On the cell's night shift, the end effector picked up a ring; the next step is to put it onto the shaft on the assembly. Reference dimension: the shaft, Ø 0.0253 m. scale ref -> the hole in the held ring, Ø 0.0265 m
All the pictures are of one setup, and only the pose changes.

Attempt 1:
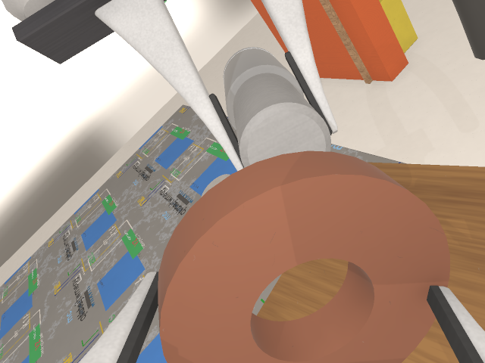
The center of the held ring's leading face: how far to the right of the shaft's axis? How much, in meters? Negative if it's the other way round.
-0.009
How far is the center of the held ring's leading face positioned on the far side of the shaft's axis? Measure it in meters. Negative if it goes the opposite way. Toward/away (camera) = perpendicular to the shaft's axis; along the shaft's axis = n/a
0.019
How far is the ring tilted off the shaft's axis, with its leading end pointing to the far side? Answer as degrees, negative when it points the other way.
-4
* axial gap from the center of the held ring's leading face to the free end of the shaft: 0.027 m

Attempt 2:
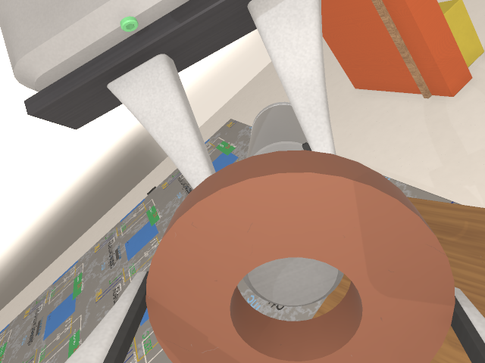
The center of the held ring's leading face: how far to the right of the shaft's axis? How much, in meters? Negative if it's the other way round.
0.000
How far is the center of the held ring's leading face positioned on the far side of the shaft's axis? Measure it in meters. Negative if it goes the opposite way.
0.000
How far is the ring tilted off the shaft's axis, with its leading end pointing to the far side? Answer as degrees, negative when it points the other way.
0
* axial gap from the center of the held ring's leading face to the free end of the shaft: 0.002 m

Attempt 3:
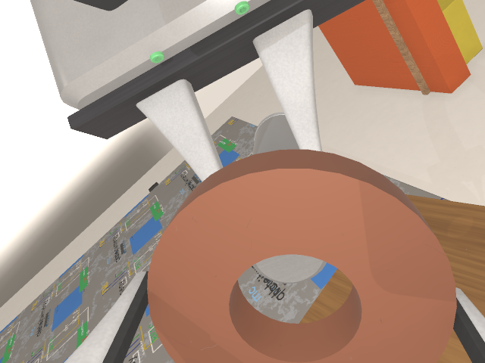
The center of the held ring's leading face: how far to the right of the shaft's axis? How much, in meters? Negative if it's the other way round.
0.001
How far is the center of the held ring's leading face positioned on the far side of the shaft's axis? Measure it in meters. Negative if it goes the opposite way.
-0.012
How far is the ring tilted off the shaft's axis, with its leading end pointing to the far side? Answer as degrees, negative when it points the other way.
3
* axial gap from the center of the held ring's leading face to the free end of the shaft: 0.027 m

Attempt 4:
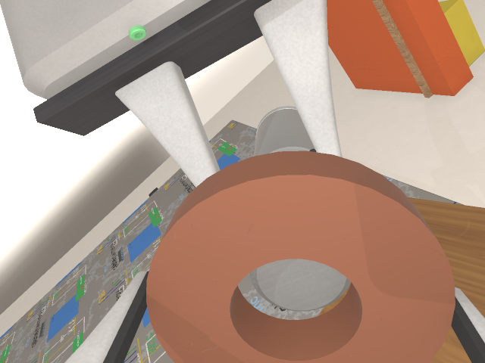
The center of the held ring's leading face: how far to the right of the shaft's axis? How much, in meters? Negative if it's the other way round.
-0.002
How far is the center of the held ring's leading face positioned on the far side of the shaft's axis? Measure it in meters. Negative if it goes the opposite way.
-0.002
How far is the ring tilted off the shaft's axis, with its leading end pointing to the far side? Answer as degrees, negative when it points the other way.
-1
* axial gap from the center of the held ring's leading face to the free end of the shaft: 0.003 m

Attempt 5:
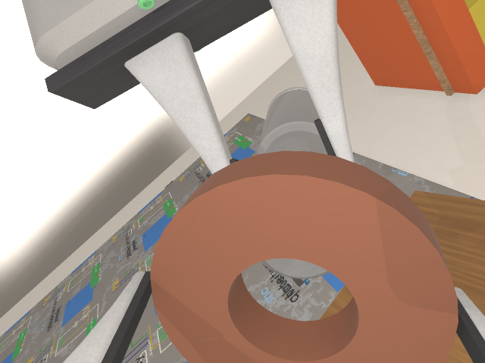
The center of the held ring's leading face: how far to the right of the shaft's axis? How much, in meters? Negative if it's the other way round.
-0.001
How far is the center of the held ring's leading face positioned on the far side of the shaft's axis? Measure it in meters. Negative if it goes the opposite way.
0.005
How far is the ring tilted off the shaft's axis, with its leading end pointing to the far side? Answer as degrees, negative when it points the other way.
-1
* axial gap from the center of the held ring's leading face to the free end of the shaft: 0.006 m

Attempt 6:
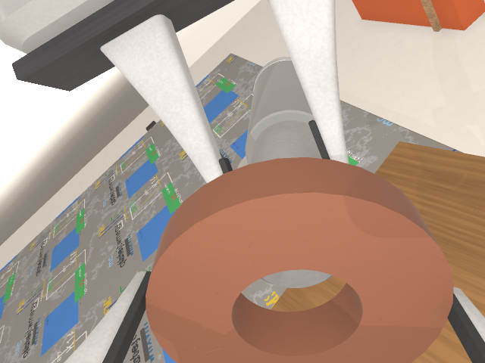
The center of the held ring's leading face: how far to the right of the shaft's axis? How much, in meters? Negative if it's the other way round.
-0.001
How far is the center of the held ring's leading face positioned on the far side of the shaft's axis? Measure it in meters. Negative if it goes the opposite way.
0.002
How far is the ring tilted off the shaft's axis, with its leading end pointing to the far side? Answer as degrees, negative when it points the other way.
0
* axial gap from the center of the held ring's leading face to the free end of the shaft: 0.004 m

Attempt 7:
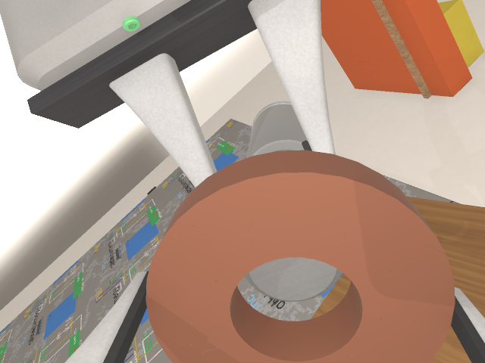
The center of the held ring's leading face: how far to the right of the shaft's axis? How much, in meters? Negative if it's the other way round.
0.000
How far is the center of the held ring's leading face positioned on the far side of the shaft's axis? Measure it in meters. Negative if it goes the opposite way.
0.000
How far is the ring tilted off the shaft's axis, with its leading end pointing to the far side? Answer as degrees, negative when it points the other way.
0
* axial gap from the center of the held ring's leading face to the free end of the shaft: 0.004 m

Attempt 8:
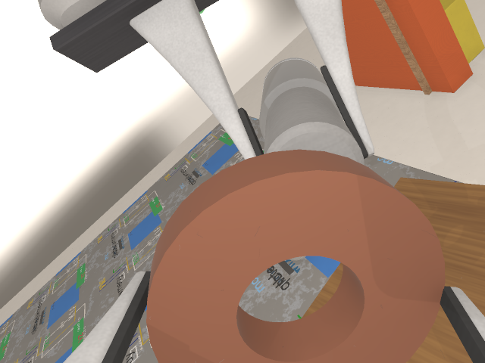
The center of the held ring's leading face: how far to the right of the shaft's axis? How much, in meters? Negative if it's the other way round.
-0.009
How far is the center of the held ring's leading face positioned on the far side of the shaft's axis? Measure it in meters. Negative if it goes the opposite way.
0.018
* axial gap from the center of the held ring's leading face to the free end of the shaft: 0.016 m
